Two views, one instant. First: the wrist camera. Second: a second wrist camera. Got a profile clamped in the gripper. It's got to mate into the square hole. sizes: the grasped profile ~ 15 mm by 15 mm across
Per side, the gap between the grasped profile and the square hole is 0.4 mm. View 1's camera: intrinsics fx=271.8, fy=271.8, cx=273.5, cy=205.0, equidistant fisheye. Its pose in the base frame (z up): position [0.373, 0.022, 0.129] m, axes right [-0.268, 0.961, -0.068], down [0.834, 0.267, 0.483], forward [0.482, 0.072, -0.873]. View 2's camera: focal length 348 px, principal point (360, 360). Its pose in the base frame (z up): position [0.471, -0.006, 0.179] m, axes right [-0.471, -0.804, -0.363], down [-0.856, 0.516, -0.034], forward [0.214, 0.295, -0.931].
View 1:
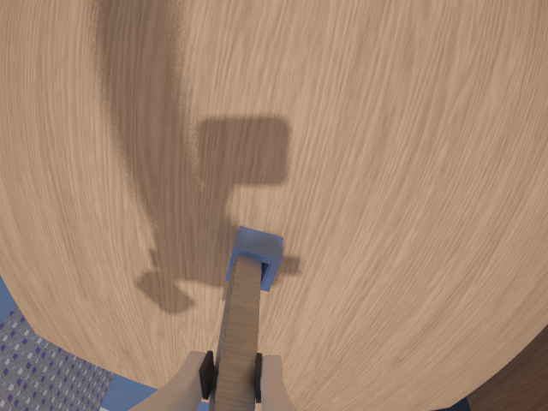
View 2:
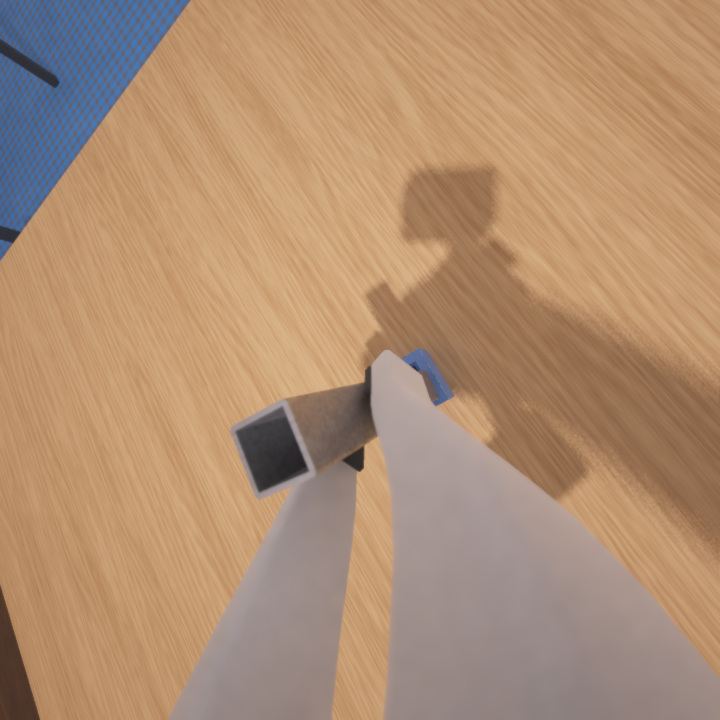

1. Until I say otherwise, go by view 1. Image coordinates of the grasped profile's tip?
(246, 266)
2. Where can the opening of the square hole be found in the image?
(251, 271)
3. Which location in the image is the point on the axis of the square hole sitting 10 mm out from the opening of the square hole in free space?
(249, 283)
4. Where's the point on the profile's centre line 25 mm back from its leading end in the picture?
(242, 298)
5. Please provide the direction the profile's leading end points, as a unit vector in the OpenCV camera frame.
[0.00, -0.48, 0.88]
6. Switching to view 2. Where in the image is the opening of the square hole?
(408, 387)
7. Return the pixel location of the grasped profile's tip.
(419, 389)
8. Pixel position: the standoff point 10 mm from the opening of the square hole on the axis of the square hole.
(403, 388)
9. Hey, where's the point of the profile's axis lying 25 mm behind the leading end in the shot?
(404, 395)
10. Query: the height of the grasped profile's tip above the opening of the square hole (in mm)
0.8
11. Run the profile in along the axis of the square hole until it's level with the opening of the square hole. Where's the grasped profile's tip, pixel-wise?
(419, 389)
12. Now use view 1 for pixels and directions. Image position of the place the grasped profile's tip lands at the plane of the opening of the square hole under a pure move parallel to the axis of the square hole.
(246, 265)
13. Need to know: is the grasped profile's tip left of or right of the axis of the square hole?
left
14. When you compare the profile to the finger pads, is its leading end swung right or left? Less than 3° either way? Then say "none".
none
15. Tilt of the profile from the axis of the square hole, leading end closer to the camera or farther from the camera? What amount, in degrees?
1° farther
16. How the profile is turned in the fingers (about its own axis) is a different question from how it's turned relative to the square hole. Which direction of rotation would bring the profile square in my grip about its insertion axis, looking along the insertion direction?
Counterclockwise
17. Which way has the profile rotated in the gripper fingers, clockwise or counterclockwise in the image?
Clockwise
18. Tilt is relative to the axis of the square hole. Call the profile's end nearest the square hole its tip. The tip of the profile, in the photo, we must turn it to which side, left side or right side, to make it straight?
right
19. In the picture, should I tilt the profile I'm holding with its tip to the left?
No
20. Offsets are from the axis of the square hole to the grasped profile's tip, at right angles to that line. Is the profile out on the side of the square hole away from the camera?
No
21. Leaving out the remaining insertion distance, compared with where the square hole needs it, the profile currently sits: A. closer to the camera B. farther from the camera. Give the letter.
A
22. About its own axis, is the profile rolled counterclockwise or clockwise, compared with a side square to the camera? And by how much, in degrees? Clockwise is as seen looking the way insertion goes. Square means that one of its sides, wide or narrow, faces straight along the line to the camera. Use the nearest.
12° clockwise
